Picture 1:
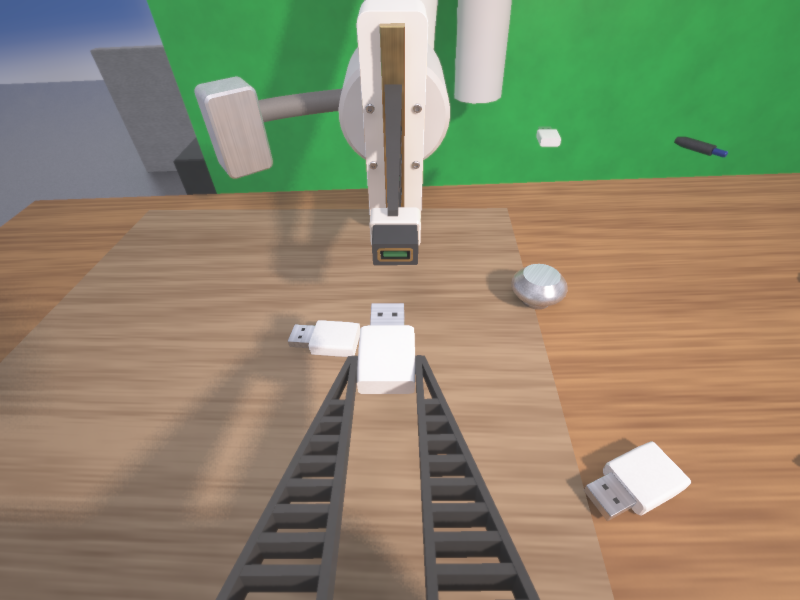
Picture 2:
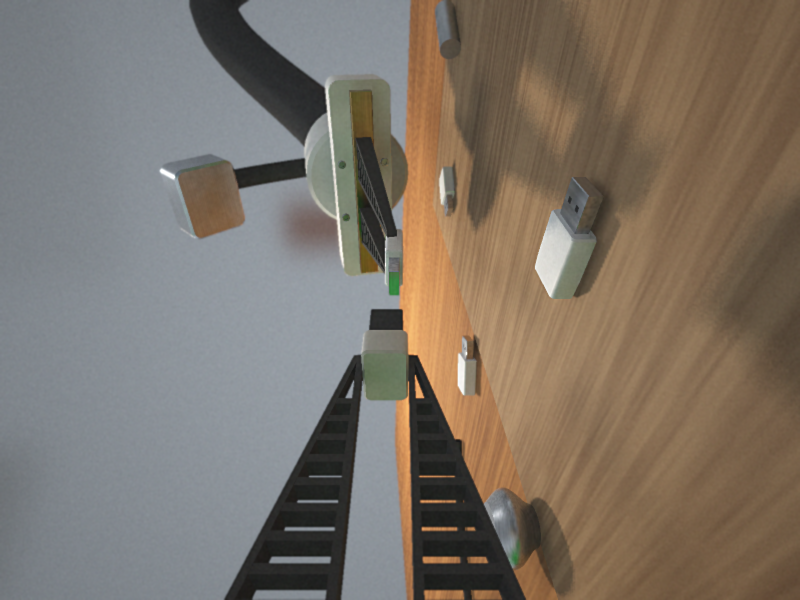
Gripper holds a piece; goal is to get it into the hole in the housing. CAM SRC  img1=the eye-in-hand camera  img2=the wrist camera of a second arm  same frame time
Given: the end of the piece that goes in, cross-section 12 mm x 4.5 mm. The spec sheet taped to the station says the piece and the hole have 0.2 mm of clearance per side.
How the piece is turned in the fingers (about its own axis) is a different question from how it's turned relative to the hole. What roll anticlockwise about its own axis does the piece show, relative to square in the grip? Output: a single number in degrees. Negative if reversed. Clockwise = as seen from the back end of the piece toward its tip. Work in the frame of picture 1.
0.0
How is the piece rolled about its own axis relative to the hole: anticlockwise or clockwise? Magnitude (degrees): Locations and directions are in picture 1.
0.0°
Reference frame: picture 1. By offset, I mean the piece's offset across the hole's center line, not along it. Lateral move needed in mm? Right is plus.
2.6 mm
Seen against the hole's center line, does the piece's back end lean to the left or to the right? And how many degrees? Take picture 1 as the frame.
0.0°
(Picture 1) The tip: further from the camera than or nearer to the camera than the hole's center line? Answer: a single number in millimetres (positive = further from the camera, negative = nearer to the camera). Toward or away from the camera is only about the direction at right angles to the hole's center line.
2.2
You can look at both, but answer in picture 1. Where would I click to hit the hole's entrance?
(395, 254)
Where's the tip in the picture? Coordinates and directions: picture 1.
(387, 307)
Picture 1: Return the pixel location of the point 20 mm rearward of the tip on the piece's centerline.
(386, 350)
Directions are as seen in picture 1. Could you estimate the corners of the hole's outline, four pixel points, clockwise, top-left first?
(380, 250), (410, 250), (410, 259), (380, 259)
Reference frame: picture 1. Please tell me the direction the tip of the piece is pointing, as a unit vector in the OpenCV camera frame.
[0.00, -0.73, 0.69]
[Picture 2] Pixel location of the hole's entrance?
(387, 330)
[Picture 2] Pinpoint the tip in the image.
(393, 283)
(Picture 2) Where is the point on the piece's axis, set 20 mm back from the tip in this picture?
(394, 260)
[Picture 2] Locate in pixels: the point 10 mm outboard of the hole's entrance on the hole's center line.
(387, 313)
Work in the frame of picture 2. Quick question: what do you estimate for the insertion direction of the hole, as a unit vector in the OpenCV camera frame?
[0.00, 0.56, -0.83]
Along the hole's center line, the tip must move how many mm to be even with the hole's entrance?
27.1 mm
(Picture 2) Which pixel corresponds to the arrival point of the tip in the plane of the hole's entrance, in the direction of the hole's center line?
(393, 324)
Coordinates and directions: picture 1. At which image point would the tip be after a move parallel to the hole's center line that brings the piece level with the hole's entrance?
(388, 258)
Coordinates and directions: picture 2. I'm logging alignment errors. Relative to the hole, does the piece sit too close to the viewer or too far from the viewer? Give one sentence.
It sits too close to the viewer.
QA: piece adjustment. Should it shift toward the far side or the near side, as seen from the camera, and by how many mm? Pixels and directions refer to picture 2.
Far side, 2.8 mm
